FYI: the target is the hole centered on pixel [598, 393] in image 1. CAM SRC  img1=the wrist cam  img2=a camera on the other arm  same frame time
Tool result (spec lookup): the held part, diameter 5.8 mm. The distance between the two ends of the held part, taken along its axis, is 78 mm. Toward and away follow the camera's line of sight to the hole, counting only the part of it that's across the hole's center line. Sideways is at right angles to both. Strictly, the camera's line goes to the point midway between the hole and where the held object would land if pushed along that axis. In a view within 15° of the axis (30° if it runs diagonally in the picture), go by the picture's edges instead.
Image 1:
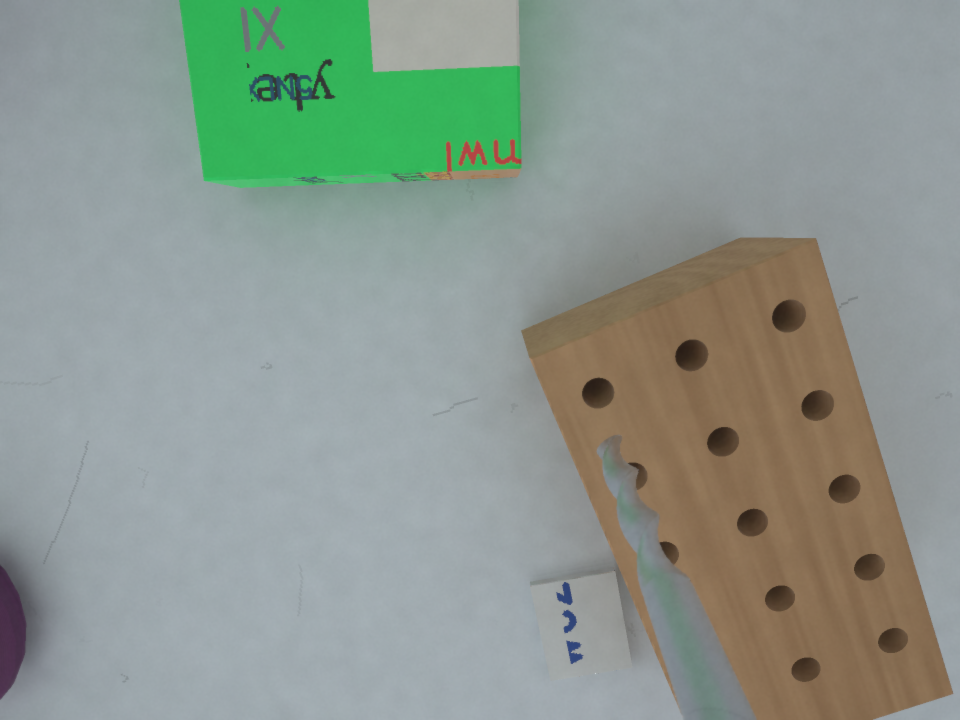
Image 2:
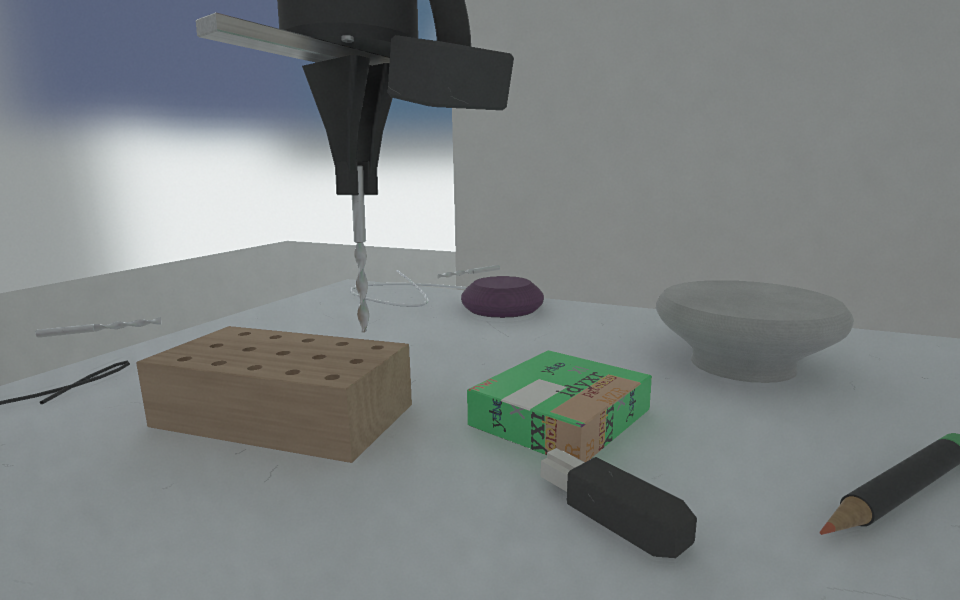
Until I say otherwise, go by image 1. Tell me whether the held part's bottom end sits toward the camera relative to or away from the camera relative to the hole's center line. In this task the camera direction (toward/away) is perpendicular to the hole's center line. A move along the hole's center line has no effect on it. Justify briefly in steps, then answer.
Image 1: leading end at (609, 444), hole at (598, 393)
Image 2: leading end at (364, 331), hole at (377, 347)
Let g be the gap along the axis, d the offset away from image 1's camera, and s the offset to the right in image 1
s ≈ -3.3 mm
In image 1 it looks 9.3 mm out along the axis: 0.33 g + 0.94 d + 0.04 s = 9.3
In image 2 it looks 8.4 mm out along the axis: 0.95 g + 0.11 d - 0.3 s = 8.4
Solving: g = 6.9 mm, d = 7.6 mm
=> away
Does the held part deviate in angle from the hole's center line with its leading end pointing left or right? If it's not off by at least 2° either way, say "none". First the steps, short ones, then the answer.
Leading end at (609, 444)
50 mm back along its center line: (685, 635)
If it were straight, that would be at (709, 624)
The difference has a component of 26.7 px left
At about 9.76 px/mm, that's 26.7 / 9.76 = 2.7 mm
Its tail end leans asin(2.7 / 50) = 3° that way, so its leading end points right
=> right
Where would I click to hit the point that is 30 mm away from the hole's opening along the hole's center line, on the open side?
(636, 450)
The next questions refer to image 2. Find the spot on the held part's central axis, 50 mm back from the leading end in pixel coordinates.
(359, 227)
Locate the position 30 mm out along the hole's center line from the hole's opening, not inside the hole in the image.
(373, 286)
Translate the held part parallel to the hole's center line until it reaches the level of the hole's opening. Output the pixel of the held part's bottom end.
(364, 344)
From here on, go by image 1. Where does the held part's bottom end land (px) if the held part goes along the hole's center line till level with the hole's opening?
(602, 432)
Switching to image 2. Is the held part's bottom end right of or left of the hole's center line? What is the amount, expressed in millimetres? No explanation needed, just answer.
left, 5.9 mm
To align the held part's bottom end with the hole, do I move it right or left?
right
